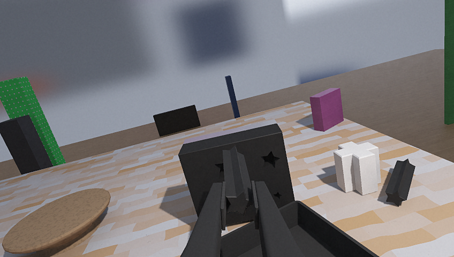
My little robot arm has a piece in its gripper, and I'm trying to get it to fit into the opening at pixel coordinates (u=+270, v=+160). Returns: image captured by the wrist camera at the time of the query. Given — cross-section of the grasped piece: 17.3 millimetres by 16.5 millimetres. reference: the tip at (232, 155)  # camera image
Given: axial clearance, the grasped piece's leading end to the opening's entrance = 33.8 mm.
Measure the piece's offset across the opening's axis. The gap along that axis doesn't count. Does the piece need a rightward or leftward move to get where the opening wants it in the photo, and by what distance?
Rightward, 30.8 mm

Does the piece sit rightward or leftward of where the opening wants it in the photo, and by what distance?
Leftward, 30.8 mm

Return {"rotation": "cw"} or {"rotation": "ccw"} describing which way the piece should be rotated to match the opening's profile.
{"rotation": "ccw"}

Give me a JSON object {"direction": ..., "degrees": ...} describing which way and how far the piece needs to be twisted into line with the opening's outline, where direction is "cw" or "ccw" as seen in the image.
{"direction": "ccw", "degrees": 11}

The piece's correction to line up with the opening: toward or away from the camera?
Away

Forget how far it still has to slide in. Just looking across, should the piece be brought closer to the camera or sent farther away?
farther away

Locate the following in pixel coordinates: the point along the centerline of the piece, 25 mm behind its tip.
(234, 170)

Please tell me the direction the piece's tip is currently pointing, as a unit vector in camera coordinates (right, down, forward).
[-0.05, -0.31, 0.95]

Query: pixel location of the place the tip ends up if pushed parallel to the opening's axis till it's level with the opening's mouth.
(231, 140)

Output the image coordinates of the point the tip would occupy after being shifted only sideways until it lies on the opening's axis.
(276, 177)

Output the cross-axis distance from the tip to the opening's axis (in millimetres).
40.7
